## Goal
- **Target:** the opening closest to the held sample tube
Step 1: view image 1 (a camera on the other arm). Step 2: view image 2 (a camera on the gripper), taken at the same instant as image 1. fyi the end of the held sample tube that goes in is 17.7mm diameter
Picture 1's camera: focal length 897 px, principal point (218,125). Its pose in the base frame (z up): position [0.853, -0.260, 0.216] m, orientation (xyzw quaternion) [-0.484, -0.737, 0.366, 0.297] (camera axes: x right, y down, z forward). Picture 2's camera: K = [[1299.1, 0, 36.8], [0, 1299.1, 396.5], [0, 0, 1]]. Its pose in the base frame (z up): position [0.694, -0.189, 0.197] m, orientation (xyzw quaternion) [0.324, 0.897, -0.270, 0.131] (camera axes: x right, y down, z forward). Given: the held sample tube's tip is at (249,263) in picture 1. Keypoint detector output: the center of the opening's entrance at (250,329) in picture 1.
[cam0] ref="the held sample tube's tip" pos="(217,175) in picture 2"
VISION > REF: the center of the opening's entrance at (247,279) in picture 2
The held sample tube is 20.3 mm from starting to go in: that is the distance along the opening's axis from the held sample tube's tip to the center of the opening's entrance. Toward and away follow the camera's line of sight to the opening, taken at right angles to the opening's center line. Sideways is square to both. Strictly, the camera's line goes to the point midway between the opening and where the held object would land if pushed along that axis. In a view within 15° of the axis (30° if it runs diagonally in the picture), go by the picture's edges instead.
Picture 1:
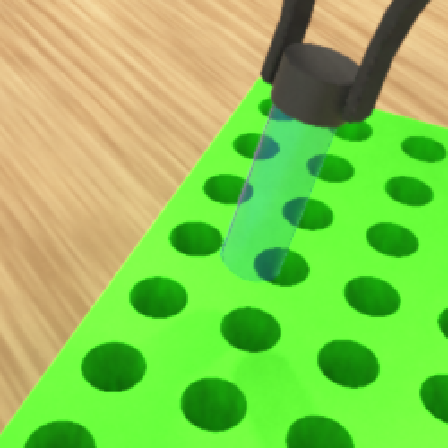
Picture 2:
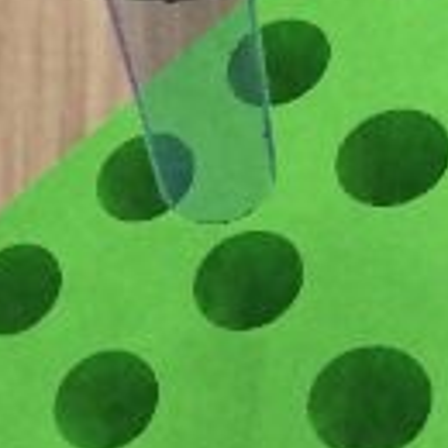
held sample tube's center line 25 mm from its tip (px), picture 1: (275,194)
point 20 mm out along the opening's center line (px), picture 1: (258,279)
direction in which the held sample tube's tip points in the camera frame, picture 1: [-0.27, 0.83, 0.49]
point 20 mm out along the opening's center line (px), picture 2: (210,215)
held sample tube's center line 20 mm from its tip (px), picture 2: (201,98)
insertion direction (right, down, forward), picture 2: [0.41, 0.40, 0.82]
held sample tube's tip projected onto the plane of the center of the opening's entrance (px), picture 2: (254,243)
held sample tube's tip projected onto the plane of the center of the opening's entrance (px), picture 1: (242,313)

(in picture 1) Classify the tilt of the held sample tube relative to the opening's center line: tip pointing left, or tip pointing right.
left

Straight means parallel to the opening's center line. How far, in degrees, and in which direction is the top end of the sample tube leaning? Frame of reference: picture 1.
10° to the right

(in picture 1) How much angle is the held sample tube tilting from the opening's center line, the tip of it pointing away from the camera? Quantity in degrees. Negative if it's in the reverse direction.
-5

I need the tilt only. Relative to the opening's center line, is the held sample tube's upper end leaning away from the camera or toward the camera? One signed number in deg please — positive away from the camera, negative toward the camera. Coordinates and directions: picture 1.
5

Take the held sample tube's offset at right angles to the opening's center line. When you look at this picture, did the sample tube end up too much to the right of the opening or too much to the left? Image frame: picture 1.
left

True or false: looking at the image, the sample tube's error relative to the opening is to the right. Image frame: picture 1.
False

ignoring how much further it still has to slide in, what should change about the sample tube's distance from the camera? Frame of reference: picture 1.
make it closer

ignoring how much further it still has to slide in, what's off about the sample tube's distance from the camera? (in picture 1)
it's too far

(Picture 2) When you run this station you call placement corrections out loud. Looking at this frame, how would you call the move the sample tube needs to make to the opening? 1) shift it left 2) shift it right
1

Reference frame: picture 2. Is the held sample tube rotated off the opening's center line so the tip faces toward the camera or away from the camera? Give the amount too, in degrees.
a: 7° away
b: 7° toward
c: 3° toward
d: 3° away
a

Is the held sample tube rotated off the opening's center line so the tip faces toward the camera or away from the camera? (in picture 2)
away
